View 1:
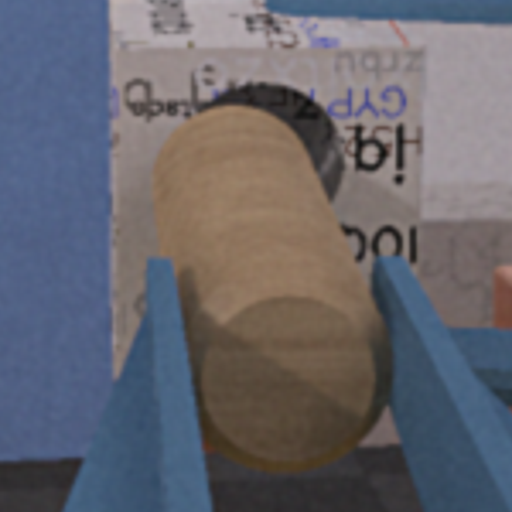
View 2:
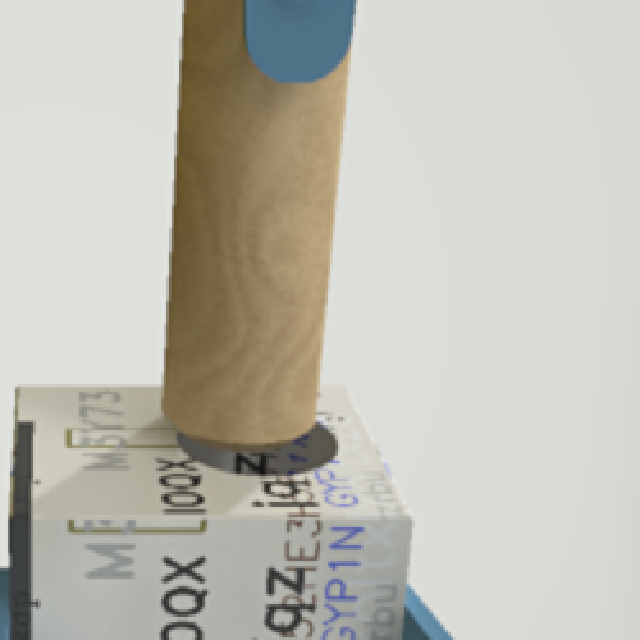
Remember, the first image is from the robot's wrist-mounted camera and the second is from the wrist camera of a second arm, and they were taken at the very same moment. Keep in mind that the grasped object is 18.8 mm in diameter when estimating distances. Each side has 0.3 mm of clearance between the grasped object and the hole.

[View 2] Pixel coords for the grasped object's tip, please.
(237, 425)
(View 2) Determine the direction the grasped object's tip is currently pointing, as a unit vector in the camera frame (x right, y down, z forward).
[-0.02, 0.94, 0.34]
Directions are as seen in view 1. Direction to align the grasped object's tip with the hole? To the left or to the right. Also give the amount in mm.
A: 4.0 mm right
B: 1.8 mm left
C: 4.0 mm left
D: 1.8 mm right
A
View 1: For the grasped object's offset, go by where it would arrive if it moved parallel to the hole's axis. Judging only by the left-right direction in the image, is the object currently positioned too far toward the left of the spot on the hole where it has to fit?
Yes
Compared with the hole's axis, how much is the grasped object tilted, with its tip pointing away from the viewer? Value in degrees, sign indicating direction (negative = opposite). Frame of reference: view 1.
1
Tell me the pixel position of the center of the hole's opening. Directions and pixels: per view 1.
(261, 162)
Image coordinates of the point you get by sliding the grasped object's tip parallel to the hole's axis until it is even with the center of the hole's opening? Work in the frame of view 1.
(230, 179)
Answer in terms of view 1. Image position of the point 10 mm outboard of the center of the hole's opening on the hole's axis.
(270, 189)
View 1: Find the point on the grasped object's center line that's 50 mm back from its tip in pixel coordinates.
(276, 336)
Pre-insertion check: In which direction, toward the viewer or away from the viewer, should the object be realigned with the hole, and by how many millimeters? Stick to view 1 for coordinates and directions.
Toward the viewer, 0.9 mm
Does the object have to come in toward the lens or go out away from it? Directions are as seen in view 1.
in
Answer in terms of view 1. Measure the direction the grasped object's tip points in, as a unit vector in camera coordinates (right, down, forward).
[-0.01, -0.15, 0.99]
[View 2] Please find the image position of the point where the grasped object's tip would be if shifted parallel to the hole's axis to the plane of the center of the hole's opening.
(237, 427)
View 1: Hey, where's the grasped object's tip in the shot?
(231, 180)
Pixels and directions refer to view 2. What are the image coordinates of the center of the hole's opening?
(256, 440)
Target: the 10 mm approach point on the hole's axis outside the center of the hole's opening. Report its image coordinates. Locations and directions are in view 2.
(261, 363)
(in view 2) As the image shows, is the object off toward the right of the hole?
No
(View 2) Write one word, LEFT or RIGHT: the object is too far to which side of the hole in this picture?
LEFT
